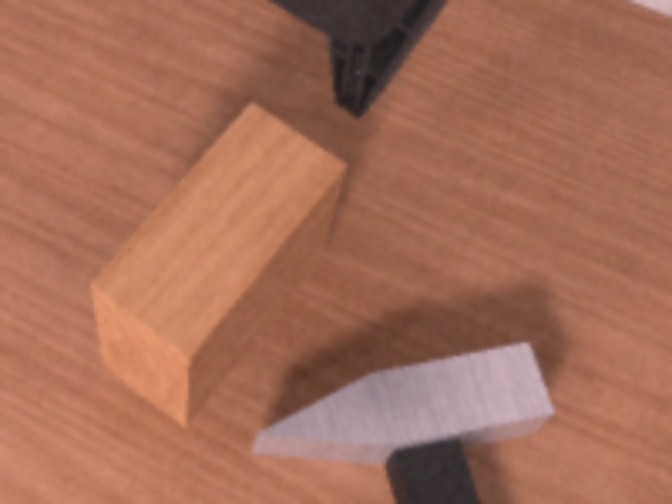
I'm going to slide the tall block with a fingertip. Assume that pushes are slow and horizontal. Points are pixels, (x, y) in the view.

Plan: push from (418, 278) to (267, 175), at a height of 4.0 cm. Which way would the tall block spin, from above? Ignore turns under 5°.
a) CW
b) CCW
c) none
b
